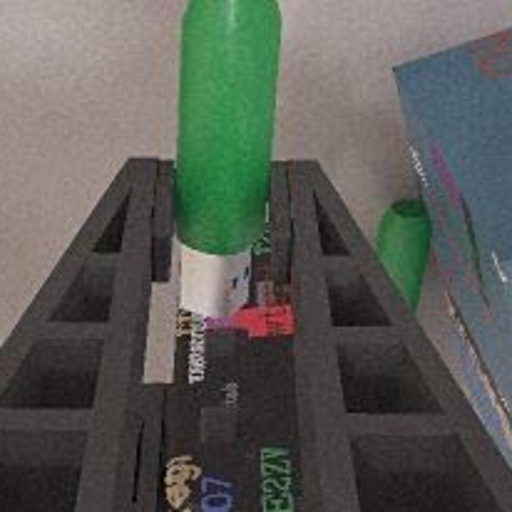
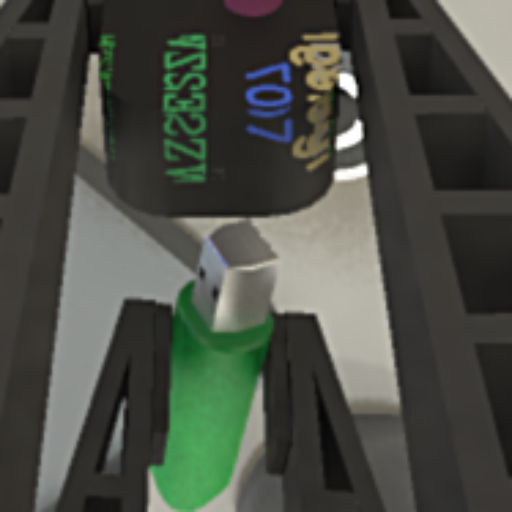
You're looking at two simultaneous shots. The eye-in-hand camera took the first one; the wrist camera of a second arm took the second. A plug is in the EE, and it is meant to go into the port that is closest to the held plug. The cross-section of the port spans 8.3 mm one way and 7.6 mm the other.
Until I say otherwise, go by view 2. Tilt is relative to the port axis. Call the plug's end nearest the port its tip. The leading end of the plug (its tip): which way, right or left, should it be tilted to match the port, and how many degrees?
Left, 10°

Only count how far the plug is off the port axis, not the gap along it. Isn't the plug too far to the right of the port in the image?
No

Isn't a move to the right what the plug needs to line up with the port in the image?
Yes
